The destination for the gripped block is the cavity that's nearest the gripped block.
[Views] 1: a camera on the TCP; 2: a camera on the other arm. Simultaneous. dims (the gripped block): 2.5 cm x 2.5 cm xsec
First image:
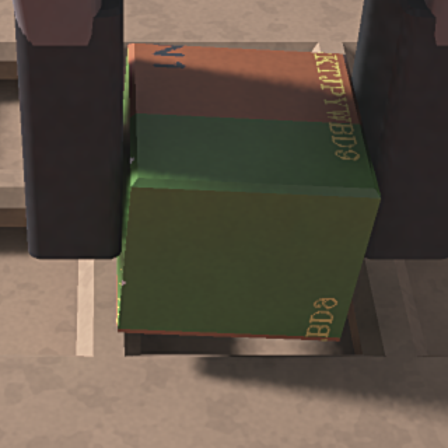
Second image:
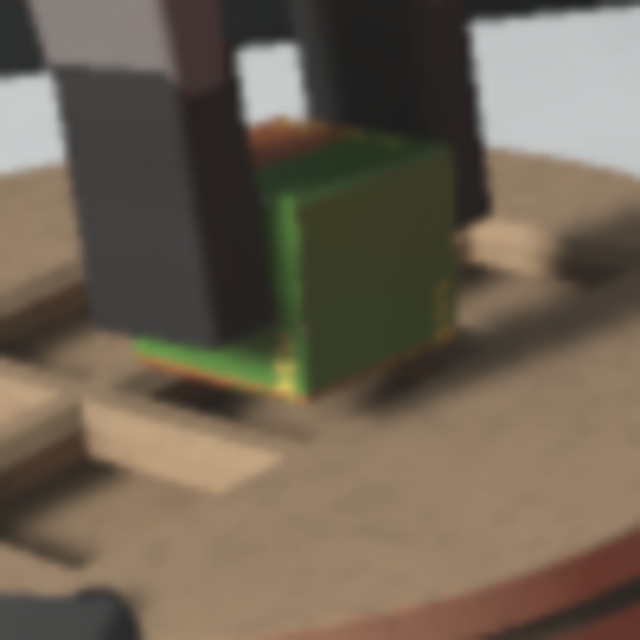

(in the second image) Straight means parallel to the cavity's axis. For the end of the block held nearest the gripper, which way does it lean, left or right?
right
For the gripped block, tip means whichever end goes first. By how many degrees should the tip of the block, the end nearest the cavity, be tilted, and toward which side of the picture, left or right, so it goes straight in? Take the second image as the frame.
2° to the right
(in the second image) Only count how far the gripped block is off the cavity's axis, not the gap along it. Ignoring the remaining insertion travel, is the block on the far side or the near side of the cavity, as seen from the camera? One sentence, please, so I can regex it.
It is on the near side.
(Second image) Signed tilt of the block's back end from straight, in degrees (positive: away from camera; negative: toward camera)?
+3°
